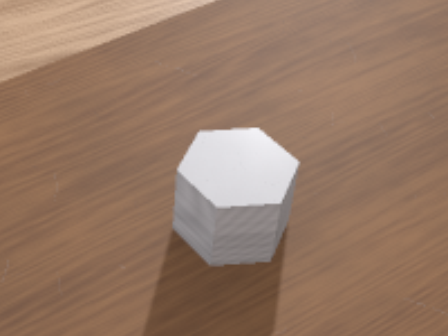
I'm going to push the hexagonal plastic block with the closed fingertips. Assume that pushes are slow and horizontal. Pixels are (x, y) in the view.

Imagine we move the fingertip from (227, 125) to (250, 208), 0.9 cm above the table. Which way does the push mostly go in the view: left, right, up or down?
down

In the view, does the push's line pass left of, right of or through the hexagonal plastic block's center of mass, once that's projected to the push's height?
Right of it

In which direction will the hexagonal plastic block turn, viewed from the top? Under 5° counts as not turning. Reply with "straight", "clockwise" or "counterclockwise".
clockwise
